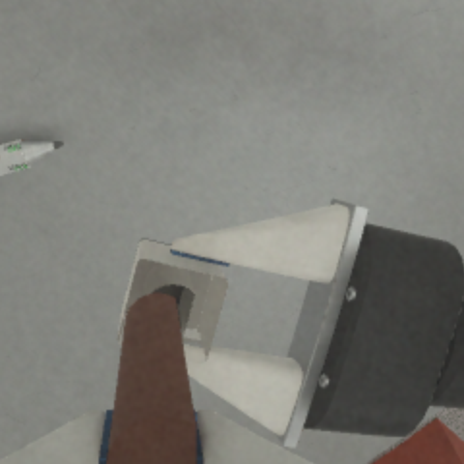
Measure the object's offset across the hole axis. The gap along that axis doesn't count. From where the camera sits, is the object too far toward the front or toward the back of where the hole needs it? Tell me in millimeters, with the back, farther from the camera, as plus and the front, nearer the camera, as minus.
-3.8 mm
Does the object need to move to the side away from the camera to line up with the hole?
Yes
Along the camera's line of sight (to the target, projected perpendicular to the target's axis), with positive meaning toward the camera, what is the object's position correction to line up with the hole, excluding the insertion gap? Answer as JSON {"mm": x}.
{"mm": -3.8}
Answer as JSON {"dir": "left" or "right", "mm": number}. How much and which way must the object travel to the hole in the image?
{"dir": "right", "mm": 5.0}
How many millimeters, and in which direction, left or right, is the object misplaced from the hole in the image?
5.0 mm, left
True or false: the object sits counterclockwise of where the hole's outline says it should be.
True.
